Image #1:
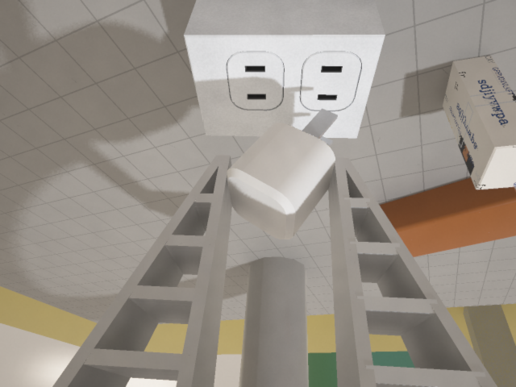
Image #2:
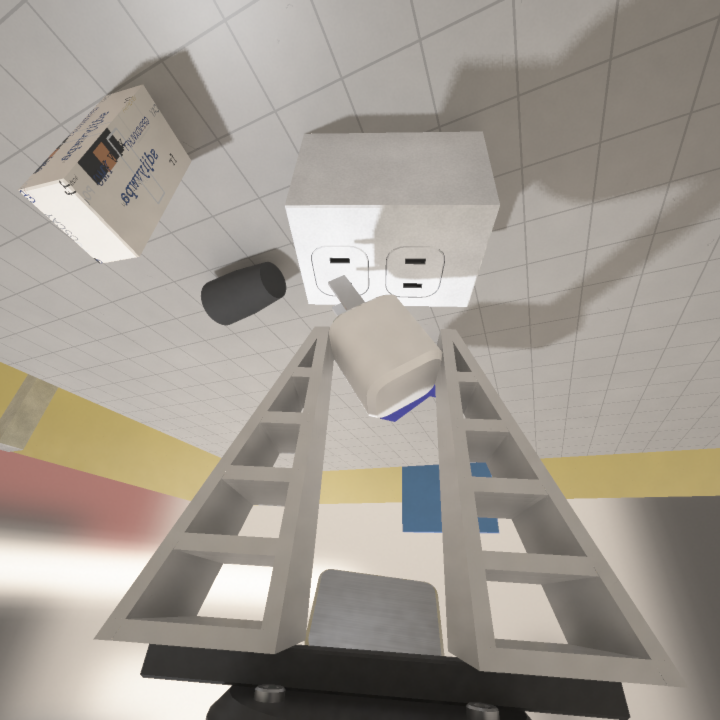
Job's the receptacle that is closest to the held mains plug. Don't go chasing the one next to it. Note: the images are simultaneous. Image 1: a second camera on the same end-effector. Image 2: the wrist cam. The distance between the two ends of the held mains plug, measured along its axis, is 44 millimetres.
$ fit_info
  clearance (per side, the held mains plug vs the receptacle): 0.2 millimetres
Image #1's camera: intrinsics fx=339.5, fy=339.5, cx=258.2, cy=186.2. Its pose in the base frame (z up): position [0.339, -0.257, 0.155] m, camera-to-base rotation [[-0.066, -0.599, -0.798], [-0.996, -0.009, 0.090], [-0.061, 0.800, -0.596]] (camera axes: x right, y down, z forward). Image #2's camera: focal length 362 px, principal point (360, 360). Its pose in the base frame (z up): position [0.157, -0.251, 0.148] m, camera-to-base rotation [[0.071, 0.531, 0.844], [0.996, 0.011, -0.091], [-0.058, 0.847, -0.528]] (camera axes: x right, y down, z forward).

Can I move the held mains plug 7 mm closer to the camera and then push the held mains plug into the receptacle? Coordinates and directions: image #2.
No. That move goes the wrong way. Tilt the held mains plug's rear end 32.0° left and 6.3° farther from the camera, pivoting on its tip. Shift the held mains plug 7 mm farther from the camera. Then push it straight in.
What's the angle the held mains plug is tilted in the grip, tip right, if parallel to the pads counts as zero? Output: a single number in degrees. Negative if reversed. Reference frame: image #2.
-32.5
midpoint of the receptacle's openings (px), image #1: (329, 83)
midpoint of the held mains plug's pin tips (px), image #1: (327, 125)
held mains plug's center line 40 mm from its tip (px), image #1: (265, 199)
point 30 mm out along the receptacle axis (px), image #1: (335, 140)
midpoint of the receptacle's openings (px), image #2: (341, 273)
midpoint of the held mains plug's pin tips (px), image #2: (337, 292)
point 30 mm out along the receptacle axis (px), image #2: (333, 335)
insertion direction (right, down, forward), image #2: [0.06, -0.85, 0.53]
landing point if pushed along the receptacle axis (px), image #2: (341, 260)
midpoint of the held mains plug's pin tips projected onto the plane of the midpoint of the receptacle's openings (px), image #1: (325, 97)
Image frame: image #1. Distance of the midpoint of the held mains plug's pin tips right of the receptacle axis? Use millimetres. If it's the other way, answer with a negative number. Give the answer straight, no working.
-2
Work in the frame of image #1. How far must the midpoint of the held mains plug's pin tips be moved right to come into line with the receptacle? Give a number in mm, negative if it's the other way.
+2
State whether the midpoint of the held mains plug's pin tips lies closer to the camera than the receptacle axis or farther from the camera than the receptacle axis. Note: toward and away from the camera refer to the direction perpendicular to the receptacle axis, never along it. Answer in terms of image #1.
farther
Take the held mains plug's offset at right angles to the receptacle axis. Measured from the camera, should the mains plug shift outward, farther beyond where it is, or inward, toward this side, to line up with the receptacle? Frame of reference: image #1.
Inward
